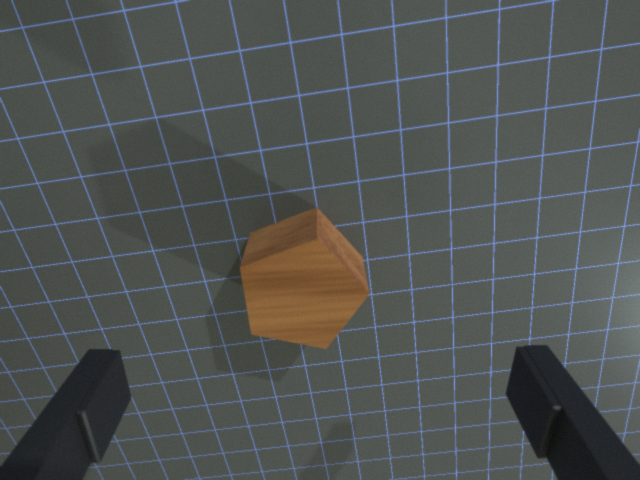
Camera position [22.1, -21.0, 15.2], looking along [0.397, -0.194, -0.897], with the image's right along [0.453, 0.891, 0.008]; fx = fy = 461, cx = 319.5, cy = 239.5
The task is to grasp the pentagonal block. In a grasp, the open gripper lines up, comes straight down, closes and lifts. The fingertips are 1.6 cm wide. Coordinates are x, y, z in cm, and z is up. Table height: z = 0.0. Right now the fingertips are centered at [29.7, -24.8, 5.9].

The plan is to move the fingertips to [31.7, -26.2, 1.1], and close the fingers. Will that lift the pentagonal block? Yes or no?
No

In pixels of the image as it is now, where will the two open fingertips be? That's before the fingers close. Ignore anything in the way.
[175, 333] and [442, 331]
